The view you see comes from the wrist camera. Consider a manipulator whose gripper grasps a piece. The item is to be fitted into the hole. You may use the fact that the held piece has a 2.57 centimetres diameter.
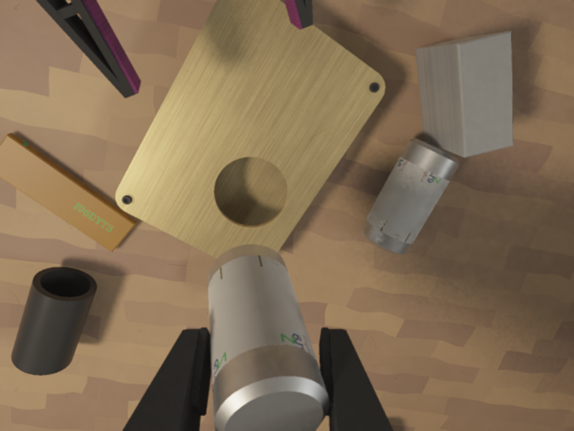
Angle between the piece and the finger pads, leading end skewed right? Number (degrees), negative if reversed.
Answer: -12
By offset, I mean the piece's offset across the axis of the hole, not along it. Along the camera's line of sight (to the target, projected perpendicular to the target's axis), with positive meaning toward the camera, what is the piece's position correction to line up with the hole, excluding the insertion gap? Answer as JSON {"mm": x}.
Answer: {"mm": 12}
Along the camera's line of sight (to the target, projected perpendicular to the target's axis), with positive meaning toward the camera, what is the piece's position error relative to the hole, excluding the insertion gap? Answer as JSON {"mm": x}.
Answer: {"mm": -12}
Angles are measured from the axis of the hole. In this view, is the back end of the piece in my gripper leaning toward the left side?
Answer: No
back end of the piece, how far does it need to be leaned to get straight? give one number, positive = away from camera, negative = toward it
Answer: -9°
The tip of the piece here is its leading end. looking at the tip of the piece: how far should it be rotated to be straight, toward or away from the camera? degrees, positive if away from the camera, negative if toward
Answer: +9°
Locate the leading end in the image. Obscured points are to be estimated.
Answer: (247, 273)
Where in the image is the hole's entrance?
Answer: (251, 193)
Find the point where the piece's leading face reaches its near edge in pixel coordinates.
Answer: (248, 246)
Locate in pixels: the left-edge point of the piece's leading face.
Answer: (214, 275)
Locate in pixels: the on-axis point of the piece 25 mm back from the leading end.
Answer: (257, 329)
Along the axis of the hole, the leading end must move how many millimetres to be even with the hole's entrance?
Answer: 52 mm
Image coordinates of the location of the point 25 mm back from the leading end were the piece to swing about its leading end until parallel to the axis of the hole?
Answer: (246, 318)
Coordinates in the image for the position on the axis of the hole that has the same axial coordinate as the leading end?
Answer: (250, 241)
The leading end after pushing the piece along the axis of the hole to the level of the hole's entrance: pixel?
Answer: (249, 217)
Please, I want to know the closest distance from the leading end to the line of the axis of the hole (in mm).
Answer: 12
